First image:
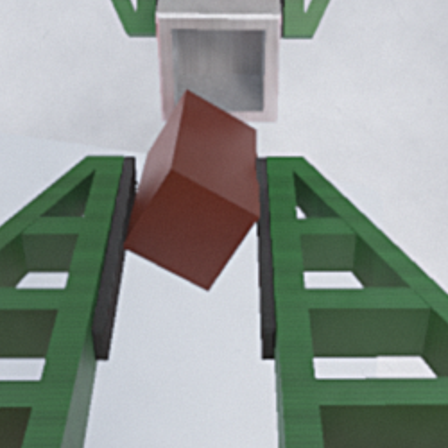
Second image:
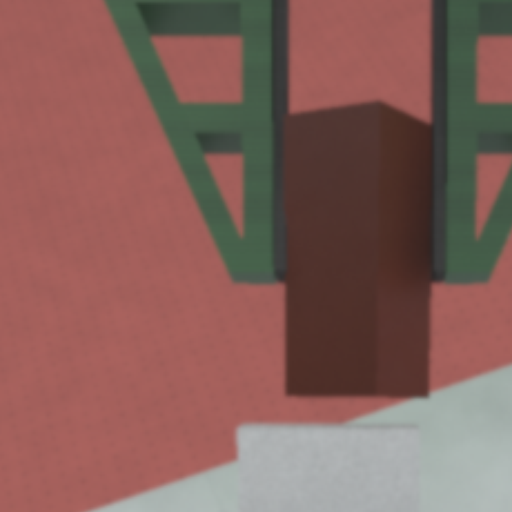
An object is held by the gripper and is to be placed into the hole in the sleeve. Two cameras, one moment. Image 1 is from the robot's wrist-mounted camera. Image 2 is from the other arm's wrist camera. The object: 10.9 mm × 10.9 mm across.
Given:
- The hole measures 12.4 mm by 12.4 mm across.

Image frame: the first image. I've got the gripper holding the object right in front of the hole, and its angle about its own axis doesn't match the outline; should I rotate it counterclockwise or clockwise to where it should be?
Rotate it 31° counterclockwise.
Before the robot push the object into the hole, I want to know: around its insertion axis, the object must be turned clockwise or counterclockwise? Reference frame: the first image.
Counterclockwise
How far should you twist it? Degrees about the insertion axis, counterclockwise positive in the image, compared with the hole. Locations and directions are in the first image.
+31
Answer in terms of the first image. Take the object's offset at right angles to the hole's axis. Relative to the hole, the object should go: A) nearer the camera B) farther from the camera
A
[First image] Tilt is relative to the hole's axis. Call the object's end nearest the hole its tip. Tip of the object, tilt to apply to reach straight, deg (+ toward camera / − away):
10°
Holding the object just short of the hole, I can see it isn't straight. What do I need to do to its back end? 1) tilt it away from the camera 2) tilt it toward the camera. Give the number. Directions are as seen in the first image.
1
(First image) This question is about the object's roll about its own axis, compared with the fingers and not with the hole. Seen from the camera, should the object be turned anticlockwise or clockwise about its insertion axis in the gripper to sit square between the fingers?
Anticlockwise
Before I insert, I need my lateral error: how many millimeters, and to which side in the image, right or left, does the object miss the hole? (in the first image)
2 mm, left
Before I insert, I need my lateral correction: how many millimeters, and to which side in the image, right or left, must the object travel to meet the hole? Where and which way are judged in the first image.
2 mm, right
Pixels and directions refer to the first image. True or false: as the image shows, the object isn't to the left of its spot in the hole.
False
